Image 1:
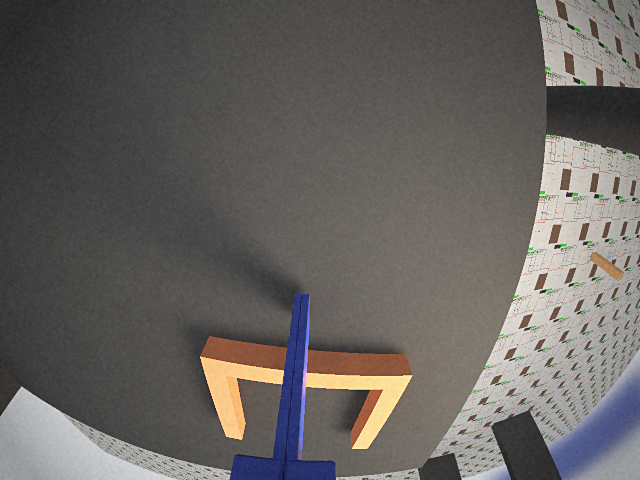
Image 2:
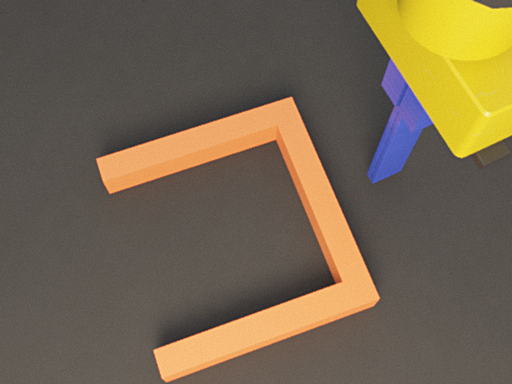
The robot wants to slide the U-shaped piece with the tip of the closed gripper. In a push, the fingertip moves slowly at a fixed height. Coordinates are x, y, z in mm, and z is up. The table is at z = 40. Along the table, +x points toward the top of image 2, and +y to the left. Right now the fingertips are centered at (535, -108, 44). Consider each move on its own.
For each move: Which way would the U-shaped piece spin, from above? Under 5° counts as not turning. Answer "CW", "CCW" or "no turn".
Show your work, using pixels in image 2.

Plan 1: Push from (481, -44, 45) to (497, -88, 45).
Center of mass: (258, 222)
Path: (280, 256) to (354, 230)
Looking along the push, its line passes 23 mm right of the center of mass.
Pushing on the right turns it counterclockwise.
Answer: CCW

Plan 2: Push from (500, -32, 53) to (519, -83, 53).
Center of mass: (258, 222)
Path: (260, 221) to (346, 192)
Looking along the push, its line passes 1 mm right of the center of mass.
That leaves almost no lever to turn it.
Answer: no turn

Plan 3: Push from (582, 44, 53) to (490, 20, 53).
Center of mass: (258, 222)
Path: (140, 98) to (169, 238)
Looking along the push, its line passes 52 mm right of the center of mass.
Pushing on the right turns it counterclockwise.
Answer: CCW

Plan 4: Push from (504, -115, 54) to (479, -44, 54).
Center of mass: (258, 222)
Path: (402, 215) to (282, 257)
Looking along the push, its line passes 26 mm left of the center of mass.
Pushing on the left turns it clockwise.
Answer: CW

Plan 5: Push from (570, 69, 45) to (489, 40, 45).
Center of mass: (258, 222)
Path: (100, 121) to (138, 243)
Looking along the push, its line passes 70 mm right of the center of mass.
Pushing on the right turns it counterclockwise.
Answer: CCW
